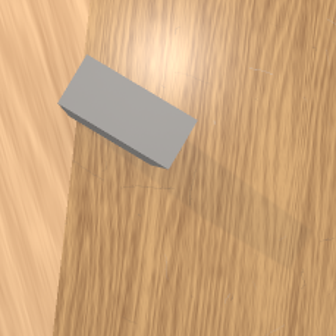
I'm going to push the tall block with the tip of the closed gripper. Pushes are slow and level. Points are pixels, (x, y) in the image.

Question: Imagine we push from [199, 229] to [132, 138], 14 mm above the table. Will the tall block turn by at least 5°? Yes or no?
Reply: No
